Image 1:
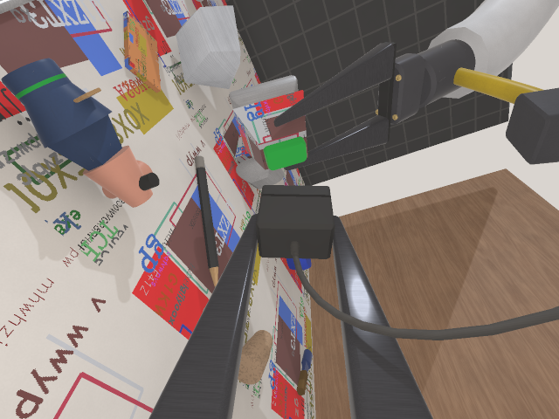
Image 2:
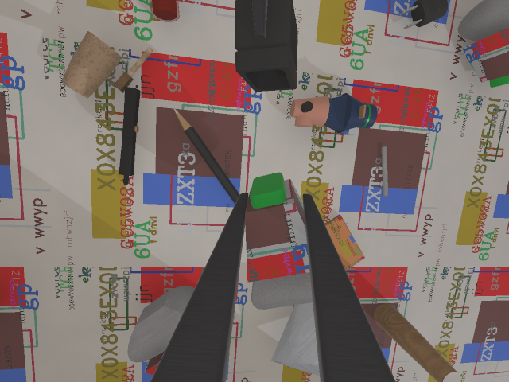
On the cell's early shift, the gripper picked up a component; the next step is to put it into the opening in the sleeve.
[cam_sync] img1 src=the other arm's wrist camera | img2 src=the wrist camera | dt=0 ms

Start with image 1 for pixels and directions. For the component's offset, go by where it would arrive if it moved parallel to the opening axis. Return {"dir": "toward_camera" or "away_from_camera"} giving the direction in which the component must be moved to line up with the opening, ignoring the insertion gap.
{"dir": "toward_camera"}

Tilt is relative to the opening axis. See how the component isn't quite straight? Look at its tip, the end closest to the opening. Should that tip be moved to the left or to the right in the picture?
Left

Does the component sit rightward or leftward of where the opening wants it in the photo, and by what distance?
Leftward, 7 mm

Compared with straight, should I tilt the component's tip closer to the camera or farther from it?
Closer to the camera.
